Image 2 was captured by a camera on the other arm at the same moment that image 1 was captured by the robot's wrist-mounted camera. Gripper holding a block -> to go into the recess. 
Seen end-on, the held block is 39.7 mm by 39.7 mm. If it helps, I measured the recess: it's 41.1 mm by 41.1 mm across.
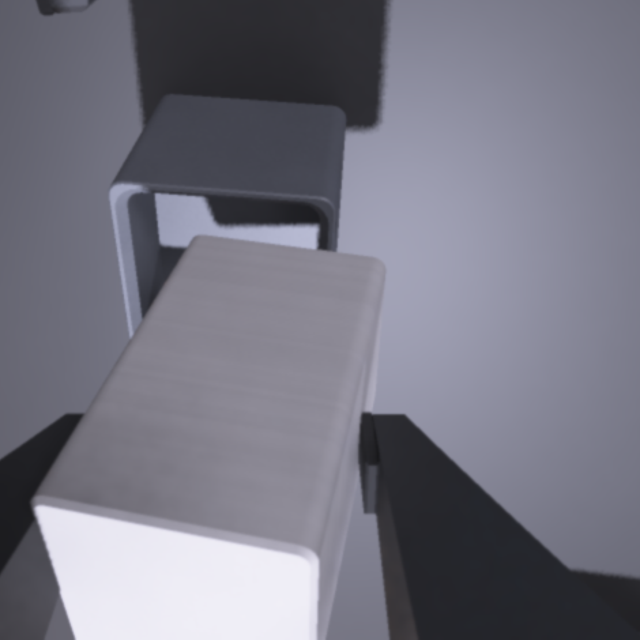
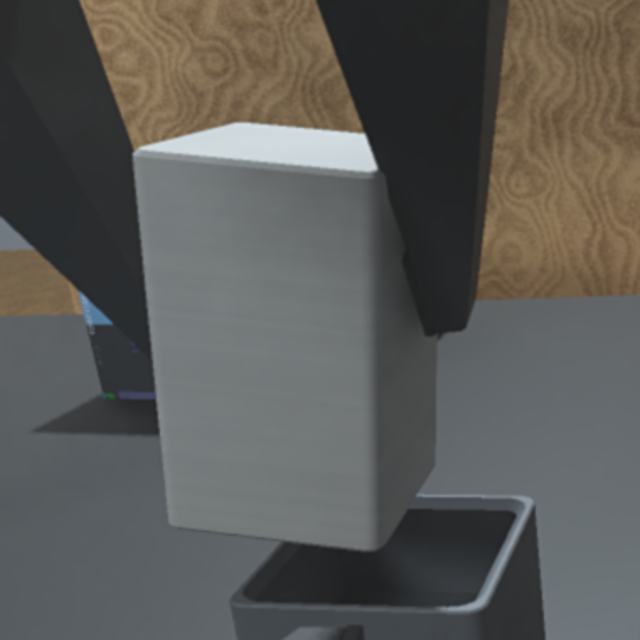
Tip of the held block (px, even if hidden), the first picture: [288, 320]
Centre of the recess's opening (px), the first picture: [224, 282]
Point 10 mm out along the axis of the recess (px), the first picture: [215, 310]
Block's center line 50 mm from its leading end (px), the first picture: [215, 515]
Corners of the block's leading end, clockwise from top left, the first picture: [195, 234], [382, 259], [371, 397], [208, 371]
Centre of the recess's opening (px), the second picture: [394, 545]
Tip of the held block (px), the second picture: [312, 494]
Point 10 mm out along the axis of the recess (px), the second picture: [387, 498]
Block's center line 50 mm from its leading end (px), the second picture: [302, 239]
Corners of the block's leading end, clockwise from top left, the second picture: [170, 528], [258, 445], [433, 465], [377, 553]
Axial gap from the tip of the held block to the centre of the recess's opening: 10 mm
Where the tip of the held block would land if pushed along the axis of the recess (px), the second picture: [320, 541]
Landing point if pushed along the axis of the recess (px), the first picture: [293, 290]
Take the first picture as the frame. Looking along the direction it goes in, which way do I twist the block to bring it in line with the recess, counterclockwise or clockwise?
Twist it 2° clockwise.
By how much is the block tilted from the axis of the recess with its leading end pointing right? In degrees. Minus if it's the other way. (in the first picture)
7
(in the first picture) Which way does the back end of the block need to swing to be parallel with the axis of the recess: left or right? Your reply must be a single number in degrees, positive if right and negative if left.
7
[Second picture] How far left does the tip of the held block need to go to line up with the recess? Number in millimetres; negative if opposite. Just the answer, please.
-14
